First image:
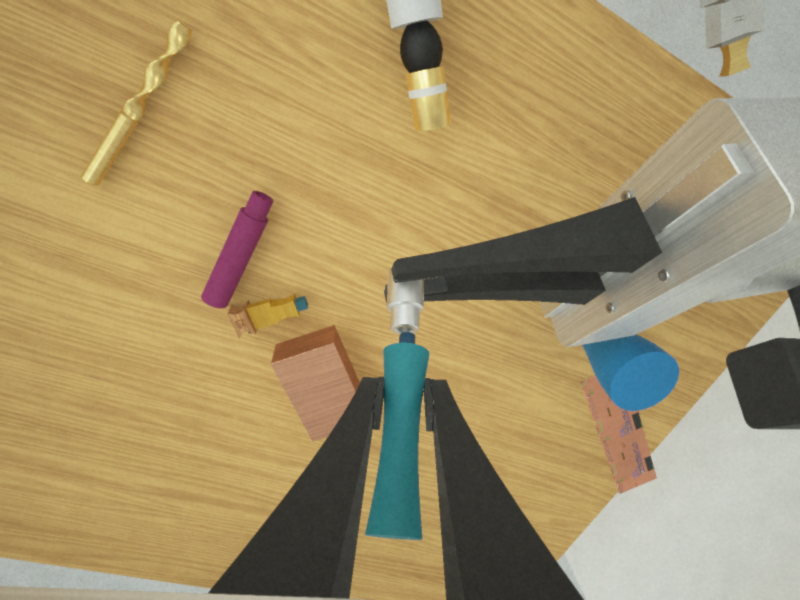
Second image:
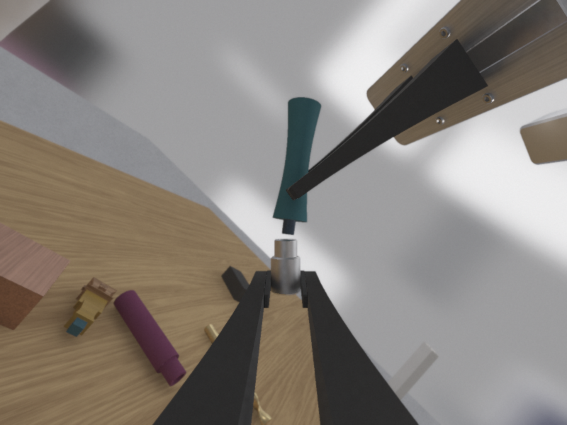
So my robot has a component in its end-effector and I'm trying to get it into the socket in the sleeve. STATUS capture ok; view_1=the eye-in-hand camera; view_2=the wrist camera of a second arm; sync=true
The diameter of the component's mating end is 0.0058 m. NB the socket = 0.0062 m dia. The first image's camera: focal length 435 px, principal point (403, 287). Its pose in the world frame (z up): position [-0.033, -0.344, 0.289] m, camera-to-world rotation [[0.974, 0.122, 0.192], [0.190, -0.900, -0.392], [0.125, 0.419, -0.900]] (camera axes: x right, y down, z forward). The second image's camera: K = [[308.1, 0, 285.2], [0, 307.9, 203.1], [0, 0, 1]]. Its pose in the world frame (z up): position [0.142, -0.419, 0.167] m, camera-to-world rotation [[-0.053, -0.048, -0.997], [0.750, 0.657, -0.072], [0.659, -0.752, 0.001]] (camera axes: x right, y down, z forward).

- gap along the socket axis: 2.2 mm
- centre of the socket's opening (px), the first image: (404, 329)
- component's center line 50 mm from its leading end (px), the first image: (396, 488)
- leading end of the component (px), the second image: (287, 234)
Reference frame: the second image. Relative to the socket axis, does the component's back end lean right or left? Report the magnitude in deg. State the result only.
right, 7 degrees
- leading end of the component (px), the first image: (407, 335)
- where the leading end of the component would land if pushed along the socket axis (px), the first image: (407, 329)
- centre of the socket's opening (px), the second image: (285, 239)
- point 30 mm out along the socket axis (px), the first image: (401, 416)
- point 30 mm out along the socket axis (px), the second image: (285, 174)
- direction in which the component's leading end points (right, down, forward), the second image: [-0.13, 0.99, -0.11]
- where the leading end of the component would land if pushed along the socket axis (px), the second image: (287, 239)
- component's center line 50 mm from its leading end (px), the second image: (301, 129)
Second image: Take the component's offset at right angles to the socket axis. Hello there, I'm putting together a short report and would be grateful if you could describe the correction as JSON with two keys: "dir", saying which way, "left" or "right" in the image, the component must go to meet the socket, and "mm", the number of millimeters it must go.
{"dir": "left", "mm": 1.0}
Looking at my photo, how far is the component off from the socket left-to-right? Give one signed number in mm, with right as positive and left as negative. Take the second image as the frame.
+1.0 mm
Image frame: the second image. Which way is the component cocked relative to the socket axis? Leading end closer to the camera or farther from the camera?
closer
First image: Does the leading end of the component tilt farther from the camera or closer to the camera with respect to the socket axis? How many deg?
farther, 8 degrees
